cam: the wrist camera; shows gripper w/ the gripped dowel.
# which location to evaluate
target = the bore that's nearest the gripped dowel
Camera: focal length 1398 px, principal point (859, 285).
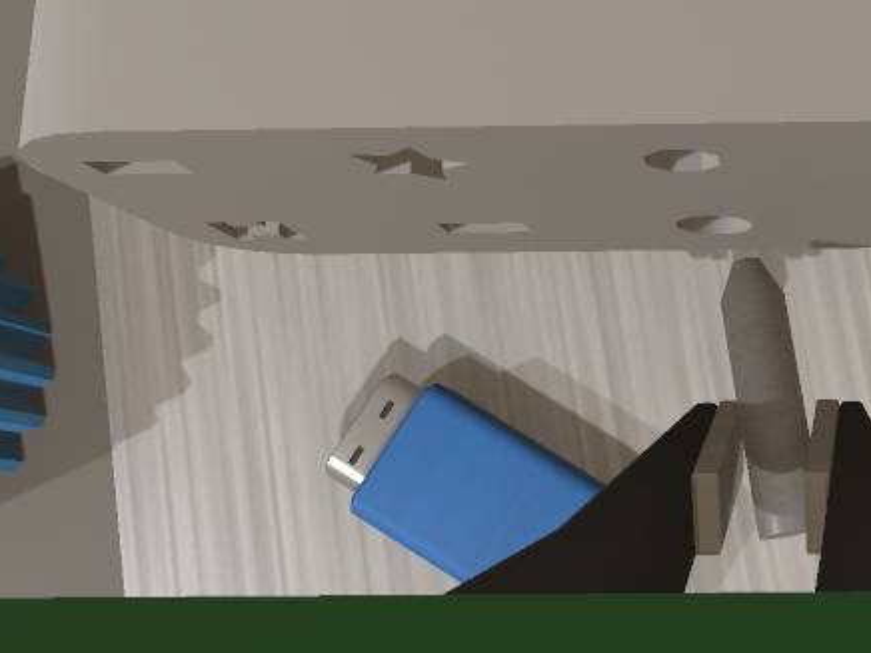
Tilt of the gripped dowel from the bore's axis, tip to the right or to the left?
Left
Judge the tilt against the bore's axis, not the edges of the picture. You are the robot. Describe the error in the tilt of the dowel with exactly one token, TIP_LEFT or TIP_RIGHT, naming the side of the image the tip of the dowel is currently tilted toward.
TIP_LEFT
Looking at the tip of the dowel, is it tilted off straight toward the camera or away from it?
Away
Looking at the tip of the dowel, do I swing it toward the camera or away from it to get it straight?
Toward
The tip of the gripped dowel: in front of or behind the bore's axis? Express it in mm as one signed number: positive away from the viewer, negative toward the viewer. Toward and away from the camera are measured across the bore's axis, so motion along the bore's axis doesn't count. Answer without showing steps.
+3.0
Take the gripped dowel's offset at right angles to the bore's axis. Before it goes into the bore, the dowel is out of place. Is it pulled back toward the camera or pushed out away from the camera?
Pushed out
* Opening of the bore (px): (714, 225)
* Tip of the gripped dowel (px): (746, 261)
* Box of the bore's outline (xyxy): [675, 215, 752, 234]
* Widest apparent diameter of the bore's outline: 77 px
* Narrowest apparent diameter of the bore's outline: 18 px
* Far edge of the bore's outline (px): (714, 234)
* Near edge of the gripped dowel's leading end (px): (746, 257)
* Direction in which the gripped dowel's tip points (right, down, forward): [-0.18, -0.95, 0.24]
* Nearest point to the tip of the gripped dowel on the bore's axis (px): (713, 255)
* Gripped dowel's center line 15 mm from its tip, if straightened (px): (744, 402)
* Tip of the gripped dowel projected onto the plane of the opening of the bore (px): (746, 232)
